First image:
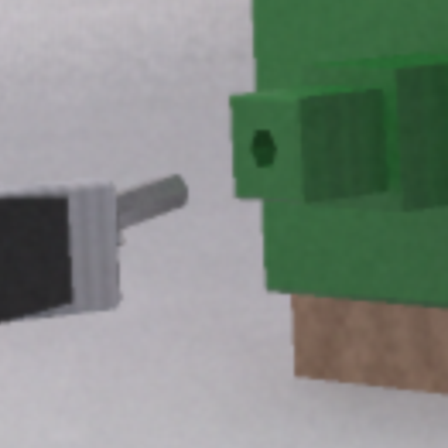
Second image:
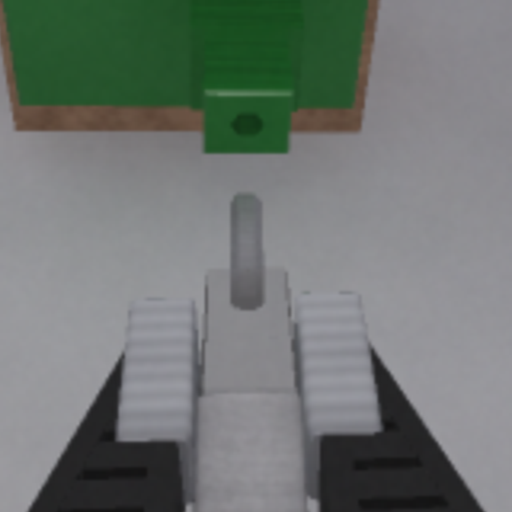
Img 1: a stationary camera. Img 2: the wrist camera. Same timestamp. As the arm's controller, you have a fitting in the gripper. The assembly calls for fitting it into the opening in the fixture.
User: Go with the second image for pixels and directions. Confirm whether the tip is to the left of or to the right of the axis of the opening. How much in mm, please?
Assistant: left, 0.5 mm
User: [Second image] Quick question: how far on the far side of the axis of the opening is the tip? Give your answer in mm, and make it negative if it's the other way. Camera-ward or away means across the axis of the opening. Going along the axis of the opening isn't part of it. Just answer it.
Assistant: +2.9
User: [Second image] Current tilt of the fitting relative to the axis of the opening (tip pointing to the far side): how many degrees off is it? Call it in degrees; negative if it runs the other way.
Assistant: -11
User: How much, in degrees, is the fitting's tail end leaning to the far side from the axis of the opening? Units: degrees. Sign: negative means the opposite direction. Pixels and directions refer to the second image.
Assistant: +11
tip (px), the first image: (177, 189)
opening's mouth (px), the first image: (263, 149)
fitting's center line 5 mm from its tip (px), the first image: (136, 204)
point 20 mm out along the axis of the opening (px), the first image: (97, 170)
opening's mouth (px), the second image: (247, 125)
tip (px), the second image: (245, 201)
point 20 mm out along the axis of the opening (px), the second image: (251, 246)
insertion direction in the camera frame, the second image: [-0.03, -0.61, 0.79]
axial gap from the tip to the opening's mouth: 10.4 mm
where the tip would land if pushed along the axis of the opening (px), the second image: (243, 142)
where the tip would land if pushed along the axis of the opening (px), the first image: (262, 177)
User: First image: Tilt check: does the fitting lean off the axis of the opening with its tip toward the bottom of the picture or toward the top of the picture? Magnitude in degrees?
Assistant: up, 11 degrees
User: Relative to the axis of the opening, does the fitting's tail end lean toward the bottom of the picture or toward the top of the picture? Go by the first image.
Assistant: down
